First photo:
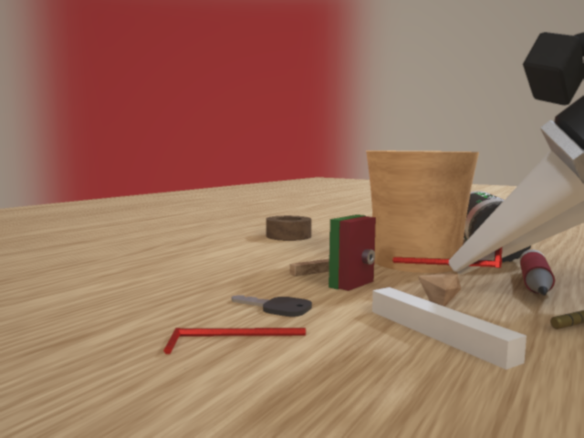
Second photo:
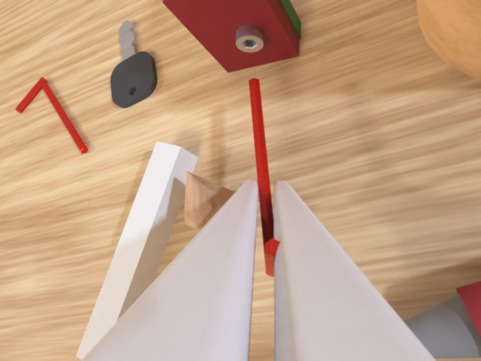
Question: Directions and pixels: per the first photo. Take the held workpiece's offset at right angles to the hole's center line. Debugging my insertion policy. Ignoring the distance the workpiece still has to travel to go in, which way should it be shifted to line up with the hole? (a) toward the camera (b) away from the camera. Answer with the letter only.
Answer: a
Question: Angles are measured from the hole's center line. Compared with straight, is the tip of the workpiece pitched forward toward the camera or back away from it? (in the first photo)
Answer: The tip is pitched forward toward the camera.
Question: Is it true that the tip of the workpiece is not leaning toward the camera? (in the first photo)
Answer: No
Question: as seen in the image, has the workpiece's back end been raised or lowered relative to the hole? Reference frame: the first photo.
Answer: it's been raised.
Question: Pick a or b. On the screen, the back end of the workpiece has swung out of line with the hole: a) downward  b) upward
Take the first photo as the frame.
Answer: b
